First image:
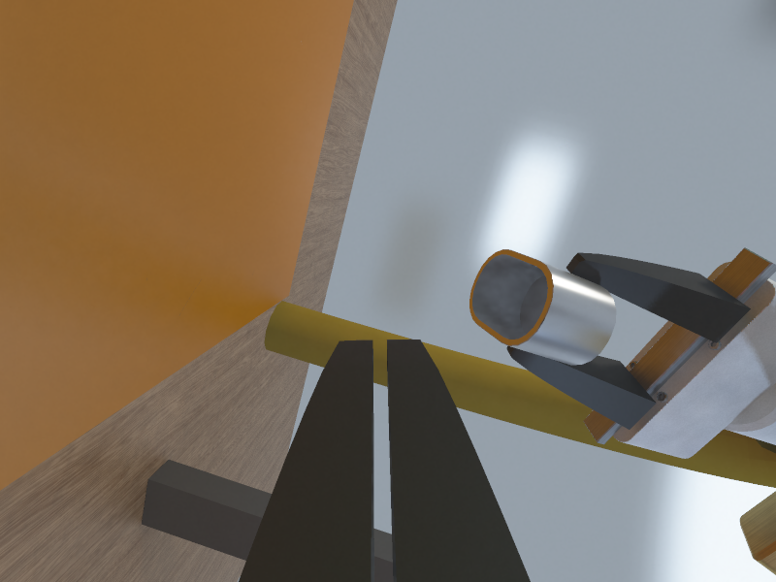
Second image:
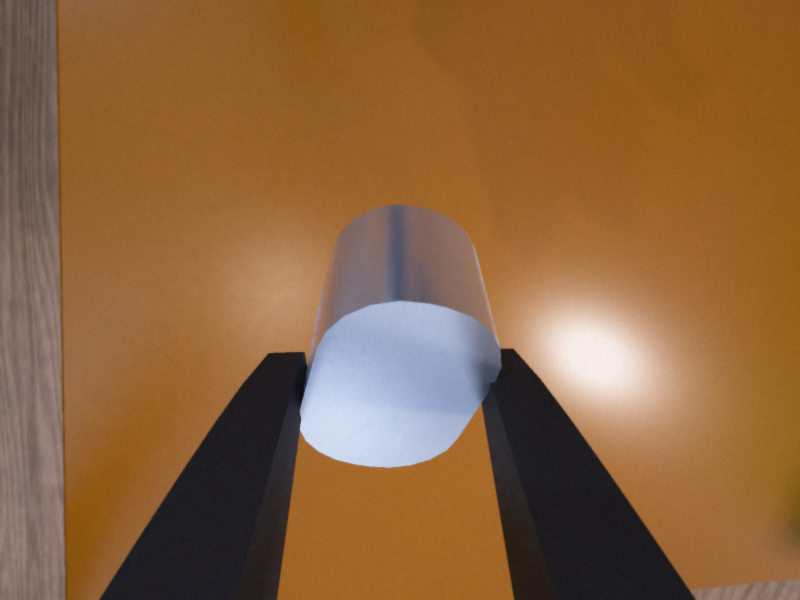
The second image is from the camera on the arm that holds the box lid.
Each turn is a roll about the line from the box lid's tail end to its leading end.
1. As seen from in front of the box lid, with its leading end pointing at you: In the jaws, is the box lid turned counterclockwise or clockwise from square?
Counterclockwise
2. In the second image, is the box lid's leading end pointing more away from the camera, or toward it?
Away
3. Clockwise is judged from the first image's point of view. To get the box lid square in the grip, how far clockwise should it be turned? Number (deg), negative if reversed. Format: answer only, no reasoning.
17
